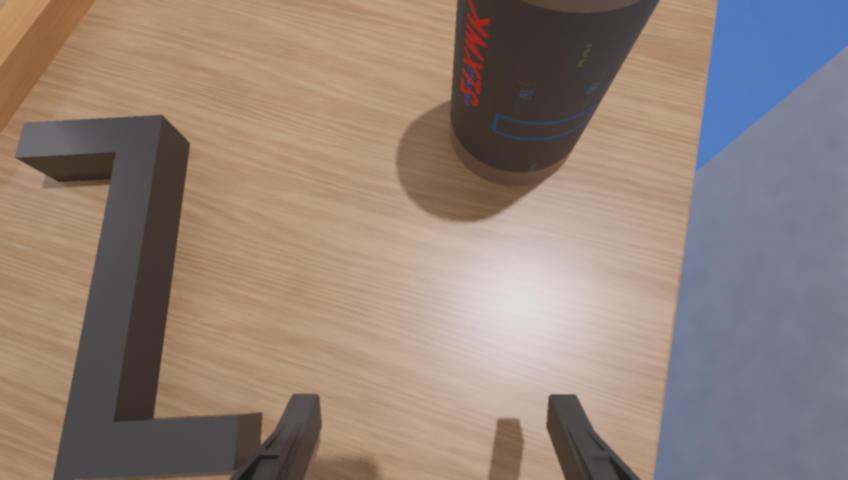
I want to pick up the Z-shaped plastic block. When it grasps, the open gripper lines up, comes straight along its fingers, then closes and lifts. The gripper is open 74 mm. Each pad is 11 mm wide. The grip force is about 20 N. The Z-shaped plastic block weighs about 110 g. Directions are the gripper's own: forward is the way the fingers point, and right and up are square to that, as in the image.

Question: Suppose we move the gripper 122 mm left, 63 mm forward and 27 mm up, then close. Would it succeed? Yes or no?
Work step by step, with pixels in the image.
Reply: Open fingertips: [84, 269] and [245, 269]
Their height above the table: 10 mm
Way in: clear.
The fingers overlap it by 22 mm from their tips.
Width at the pads: 18 mm
Once gripped, the pads press on it head-on.
Weight: about 110 g
Center of mass: [134, 280]
The pads can hold that.
Answer: Yes

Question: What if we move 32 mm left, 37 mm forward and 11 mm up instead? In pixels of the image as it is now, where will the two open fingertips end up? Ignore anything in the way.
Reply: [263, 328] and [445, 327]

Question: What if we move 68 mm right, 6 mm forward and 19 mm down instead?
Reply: [522, 447] and [735, 448]

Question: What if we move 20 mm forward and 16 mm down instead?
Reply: [336, 411] and [531, 412]

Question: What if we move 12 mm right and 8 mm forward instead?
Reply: [360, 396] and [575, 396]

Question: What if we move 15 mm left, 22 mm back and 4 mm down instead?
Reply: [253, 470] and [513, 471]
